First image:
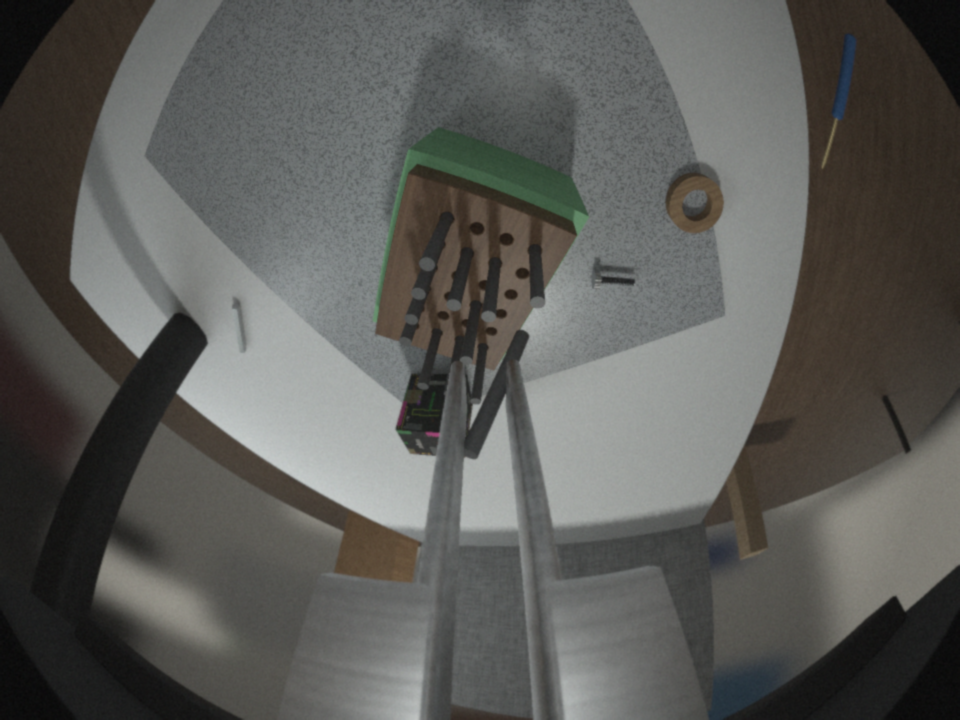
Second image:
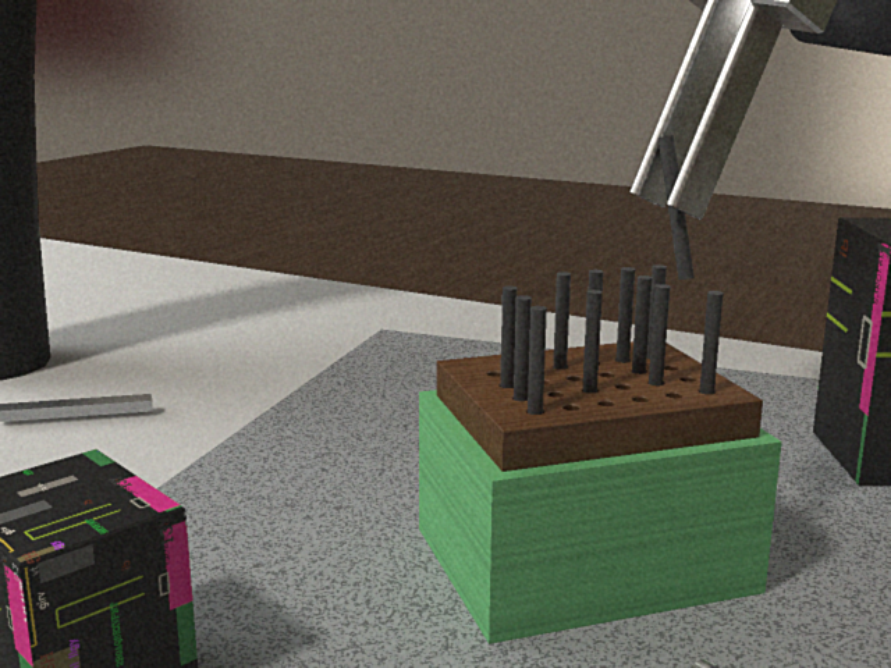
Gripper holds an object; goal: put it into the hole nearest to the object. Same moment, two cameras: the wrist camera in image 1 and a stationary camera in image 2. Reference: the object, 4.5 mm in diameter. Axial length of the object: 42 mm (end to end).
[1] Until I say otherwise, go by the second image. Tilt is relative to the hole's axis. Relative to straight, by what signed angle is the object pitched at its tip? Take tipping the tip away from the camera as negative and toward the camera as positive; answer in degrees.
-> +10°
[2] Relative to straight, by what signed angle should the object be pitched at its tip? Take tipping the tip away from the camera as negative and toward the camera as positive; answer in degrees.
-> -10°
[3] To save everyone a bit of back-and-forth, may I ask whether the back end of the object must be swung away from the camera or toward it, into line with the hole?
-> Toward
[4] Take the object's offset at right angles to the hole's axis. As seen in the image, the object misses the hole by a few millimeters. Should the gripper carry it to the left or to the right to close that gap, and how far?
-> To the left, 1.1 mm
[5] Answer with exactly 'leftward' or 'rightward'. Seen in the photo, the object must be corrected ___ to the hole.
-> leftward
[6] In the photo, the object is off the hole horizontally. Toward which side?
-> The right side
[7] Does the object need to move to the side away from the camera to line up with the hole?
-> No
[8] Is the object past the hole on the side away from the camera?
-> Yes
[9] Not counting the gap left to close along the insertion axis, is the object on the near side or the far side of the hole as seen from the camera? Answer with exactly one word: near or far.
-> far
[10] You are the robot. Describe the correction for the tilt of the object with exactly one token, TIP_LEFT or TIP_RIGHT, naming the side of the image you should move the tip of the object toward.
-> TIP_LEFT
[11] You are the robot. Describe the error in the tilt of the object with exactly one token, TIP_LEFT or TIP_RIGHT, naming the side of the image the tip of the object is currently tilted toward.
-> TIP_RIGHT
